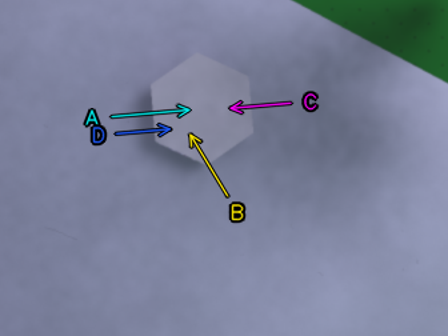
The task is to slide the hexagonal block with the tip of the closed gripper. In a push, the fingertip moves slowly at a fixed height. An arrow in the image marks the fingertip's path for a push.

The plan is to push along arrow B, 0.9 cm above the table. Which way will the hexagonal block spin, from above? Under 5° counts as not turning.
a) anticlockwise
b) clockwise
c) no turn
b
